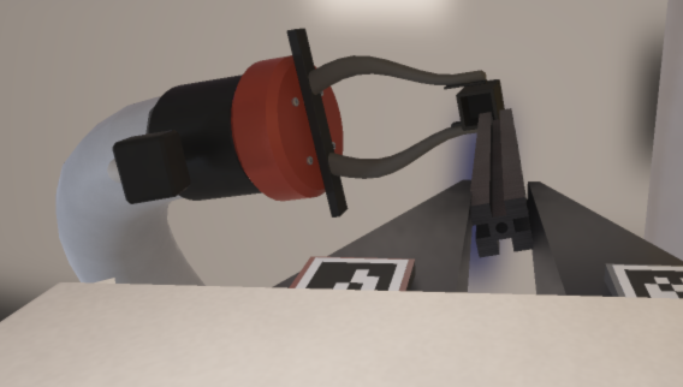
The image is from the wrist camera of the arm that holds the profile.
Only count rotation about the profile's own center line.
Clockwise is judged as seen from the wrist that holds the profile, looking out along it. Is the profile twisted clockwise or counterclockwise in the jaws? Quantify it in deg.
counterclockwise, 12°
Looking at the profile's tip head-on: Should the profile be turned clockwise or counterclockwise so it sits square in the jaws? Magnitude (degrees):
counterclockwise, 12°
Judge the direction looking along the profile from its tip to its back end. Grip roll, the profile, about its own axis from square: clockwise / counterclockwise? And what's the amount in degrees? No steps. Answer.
clockwise, 12°
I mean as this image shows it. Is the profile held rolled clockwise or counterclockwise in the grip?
counterclockwise
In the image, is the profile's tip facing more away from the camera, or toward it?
away
